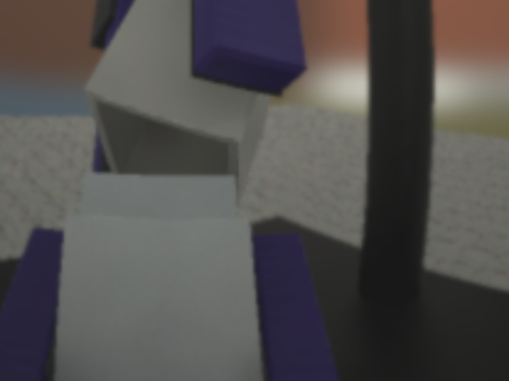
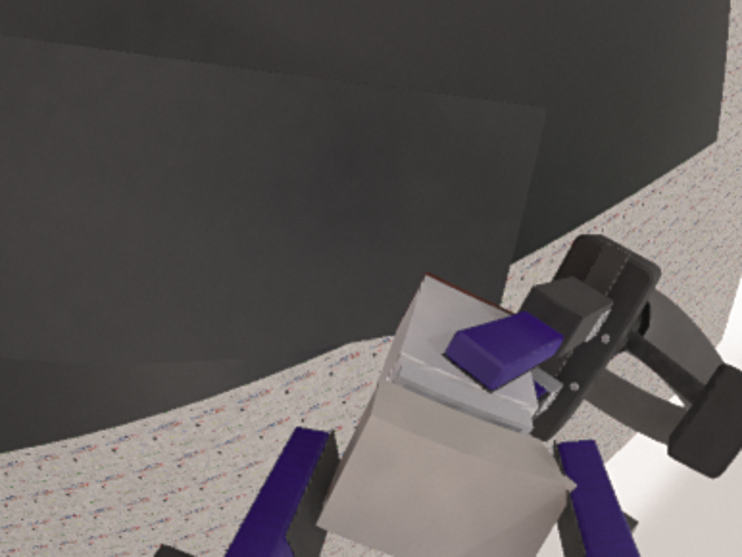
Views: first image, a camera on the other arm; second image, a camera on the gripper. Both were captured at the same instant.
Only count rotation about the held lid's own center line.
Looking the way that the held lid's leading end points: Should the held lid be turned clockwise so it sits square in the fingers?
No
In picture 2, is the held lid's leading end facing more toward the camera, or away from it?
Away
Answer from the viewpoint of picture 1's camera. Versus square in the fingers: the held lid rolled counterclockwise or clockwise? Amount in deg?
Counterclockwise, 25 deg
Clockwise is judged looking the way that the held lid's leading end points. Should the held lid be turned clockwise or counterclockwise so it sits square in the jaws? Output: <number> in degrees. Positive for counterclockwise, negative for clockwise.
25
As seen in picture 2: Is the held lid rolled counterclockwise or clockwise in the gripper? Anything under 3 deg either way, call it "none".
Clockwise
